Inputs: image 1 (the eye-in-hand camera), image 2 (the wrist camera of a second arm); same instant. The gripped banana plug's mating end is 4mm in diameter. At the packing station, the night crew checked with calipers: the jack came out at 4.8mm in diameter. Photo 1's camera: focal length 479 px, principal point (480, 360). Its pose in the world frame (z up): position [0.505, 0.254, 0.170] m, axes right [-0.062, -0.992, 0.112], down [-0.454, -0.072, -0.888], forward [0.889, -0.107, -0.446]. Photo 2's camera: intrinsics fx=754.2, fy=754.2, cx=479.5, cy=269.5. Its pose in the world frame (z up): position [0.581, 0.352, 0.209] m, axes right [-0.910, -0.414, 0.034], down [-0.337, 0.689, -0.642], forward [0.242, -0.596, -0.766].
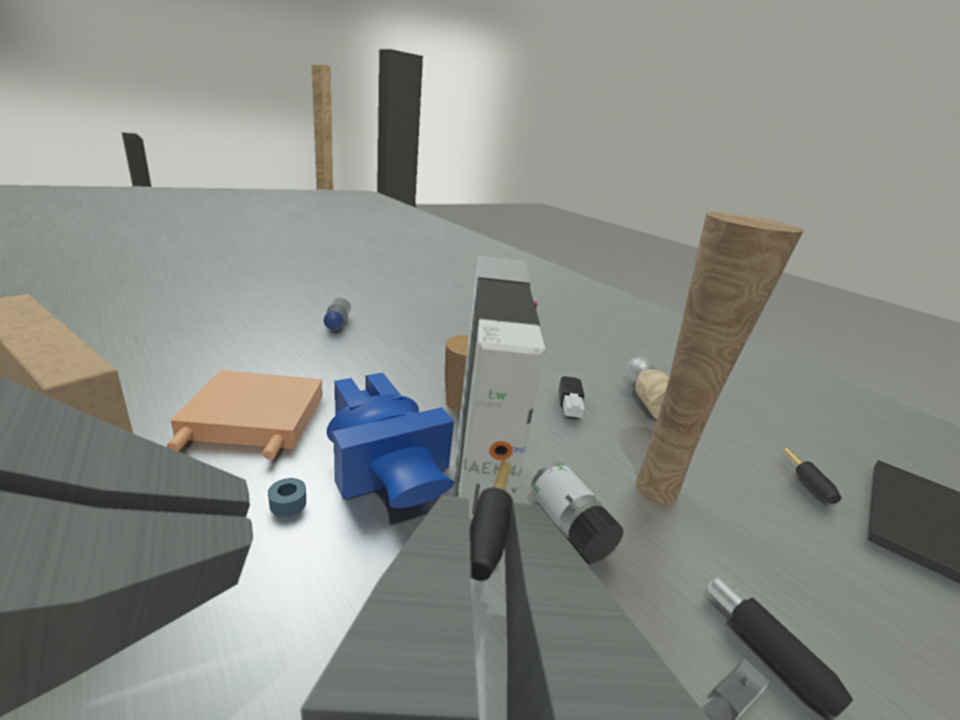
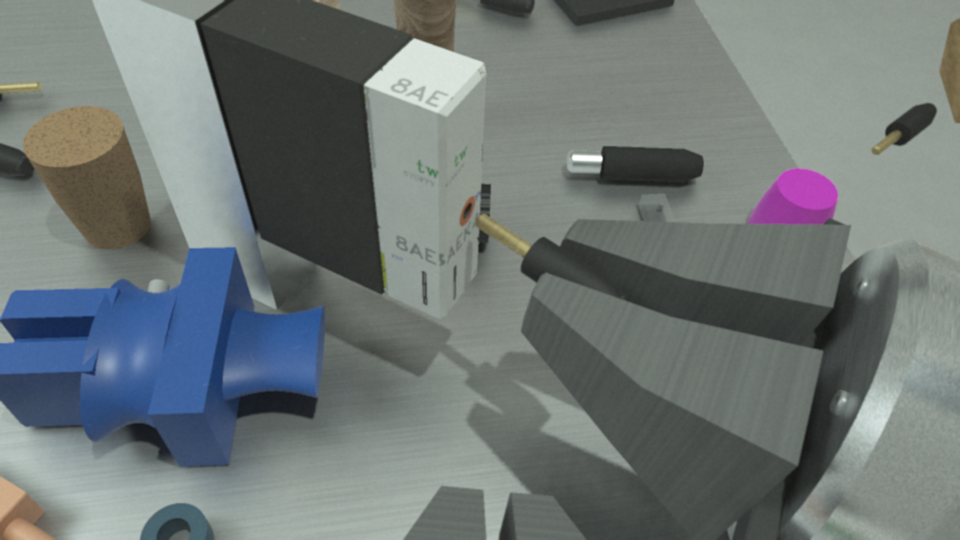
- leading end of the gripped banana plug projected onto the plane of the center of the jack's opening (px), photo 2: (470, 216)
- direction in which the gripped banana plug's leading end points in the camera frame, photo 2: [-0.76, -0.53, 0.38]
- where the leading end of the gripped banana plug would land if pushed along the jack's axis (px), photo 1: (505, 459)
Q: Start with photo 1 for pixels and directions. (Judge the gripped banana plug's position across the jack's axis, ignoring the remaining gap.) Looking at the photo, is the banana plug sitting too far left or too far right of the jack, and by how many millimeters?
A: Too far right, 1.3 mm
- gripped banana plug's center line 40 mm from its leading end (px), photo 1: (481, 558)
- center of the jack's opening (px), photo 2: (467, 211)
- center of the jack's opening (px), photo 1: (501, 450)
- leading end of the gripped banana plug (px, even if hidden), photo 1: (505, 464)
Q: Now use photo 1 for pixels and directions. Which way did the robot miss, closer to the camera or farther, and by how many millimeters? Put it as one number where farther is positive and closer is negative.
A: +3.9 mm
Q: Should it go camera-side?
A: Yes.
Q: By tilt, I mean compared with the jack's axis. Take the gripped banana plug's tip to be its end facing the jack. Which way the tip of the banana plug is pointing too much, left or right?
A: It points too much to the right.
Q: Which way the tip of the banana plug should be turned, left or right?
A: It should be turned to the left.
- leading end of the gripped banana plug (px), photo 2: (479, 219)
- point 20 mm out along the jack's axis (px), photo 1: (503, 491)
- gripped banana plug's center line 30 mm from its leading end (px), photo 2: (572, 280)
